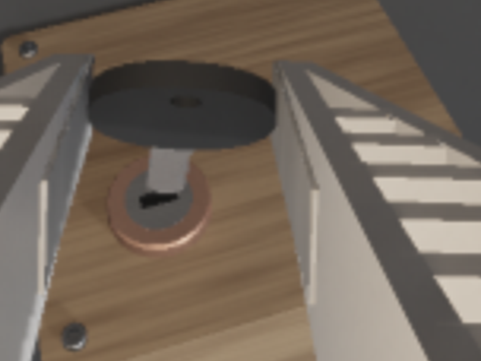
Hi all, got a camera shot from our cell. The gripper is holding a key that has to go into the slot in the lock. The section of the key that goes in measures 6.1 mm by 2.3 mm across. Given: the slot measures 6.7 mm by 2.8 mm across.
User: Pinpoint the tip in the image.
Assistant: (165, 185)

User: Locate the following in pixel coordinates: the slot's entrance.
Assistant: (158, 197)

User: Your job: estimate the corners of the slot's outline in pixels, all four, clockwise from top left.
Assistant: (138, 196), (174, 186), (178, 199), (141, 209)

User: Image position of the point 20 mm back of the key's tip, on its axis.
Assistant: (173, 148)

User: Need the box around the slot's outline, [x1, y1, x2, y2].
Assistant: [138, 186, 178, 209]

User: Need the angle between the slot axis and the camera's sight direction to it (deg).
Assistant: 35°

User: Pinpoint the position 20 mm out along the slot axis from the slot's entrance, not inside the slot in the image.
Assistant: (149, 123)

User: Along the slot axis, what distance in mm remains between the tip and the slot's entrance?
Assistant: 15.2 mm

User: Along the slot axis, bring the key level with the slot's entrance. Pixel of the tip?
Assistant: (172, 241)

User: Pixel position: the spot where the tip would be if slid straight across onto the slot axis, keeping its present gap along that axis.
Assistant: (151, 142)

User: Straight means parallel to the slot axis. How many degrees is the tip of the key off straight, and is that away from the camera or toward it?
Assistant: 21°, away from the camera

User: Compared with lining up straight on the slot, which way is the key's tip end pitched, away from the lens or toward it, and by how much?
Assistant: Away from the lens, 21°

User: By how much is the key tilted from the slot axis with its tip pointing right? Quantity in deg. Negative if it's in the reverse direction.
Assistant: -5

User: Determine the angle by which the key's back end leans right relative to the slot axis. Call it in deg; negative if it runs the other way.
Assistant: +5

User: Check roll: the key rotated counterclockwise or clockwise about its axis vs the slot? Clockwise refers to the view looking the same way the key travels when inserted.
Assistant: clockwise

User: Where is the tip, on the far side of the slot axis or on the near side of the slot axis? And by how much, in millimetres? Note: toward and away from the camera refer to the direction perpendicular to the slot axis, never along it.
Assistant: near side, 8.6 mm
